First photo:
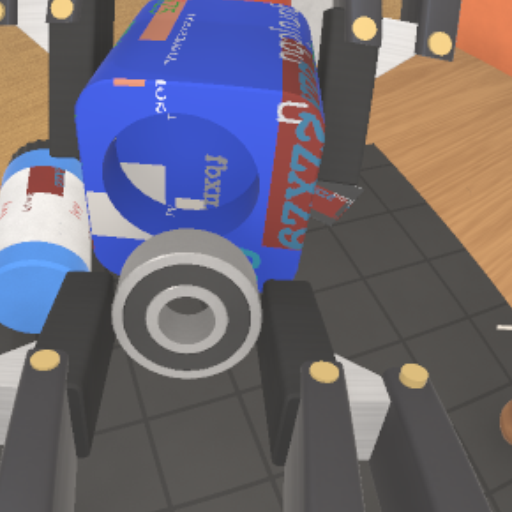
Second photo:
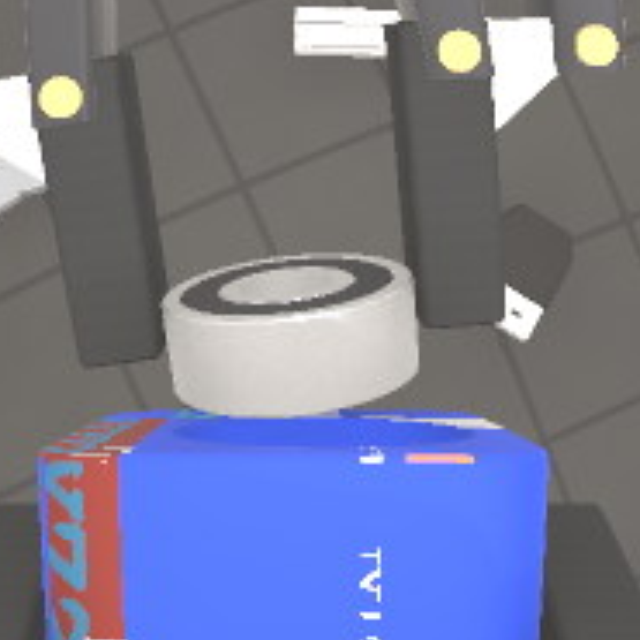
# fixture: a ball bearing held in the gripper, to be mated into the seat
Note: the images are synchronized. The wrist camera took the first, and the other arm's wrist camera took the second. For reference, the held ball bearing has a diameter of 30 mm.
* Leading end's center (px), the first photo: (187, 292)
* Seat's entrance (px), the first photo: (179, 183)
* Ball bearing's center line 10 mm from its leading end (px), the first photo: (186, 318)
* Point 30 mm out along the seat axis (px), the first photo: (149, 300)
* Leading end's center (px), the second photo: (296, 370)
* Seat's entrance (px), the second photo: (323, 430)
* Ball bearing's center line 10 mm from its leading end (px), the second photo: (287, 292)
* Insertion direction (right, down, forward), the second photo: [0.00, 0.98, 0.22]
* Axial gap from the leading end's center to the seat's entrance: 5.0 mm
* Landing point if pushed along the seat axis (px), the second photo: (296, 410)
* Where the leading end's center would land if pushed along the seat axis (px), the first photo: (190, 276)
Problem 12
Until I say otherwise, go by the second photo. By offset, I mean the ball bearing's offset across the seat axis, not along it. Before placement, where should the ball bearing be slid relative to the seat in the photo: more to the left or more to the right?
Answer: It should be slid more to the right.
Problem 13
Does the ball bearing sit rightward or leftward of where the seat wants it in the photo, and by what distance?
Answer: Leftward, 3.0 mm
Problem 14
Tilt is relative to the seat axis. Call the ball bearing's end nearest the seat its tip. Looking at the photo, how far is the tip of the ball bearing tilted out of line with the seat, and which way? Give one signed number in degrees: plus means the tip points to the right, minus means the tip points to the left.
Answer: 6°
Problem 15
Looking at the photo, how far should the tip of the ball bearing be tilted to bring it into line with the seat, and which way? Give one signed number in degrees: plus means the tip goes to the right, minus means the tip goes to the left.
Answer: -6°
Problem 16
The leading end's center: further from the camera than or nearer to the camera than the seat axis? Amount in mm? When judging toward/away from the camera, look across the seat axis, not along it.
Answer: Further, 24.9 mm
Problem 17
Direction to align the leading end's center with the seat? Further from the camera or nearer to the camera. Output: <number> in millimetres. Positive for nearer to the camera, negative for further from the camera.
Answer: 24.9
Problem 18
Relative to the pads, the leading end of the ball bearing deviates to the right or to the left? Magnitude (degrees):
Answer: 0°
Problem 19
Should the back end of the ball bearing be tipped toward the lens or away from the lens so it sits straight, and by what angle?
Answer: Away from the lens, 17°
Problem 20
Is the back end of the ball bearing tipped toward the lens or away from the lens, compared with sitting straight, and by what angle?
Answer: Toward the lens, 17°
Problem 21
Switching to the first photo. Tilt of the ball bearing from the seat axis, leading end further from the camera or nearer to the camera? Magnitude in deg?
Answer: Further, 18°
